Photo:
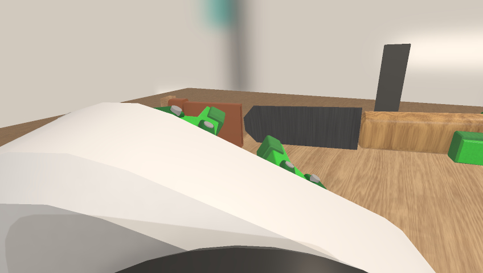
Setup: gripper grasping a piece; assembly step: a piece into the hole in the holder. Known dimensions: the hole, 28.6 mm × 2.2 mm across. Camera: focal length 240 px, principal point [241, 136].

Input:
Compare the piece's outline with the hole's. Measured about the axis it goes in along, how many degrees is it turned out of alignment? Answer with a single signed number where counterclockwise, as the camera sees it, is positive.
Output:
+9.9 degrees

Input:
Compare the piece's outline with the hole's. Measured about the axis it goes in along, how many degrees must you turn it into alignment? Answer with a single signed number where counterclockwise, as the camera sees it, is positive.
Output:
-9.9 degrees

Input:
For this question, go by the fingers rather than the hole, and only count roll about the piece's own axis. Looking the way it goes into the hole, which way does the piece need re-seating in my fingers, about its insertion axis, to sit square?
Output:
Clockwise

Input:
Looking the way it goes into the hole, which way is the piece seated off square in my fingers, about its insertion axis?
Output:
Counterclockwise

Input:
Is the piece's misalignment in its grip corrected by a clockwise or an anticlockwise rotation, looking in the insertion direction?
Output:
Clockwise

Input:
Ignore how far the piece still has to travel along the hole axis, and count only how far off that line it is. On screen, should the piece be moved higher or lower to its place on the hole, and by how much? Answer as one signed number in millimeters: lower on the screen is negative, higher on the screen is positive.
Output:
-2 mm

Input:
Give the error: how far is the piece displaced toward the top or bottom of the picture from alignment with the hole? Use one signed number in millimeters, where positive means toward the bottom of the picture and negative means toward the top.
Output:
-2 mm
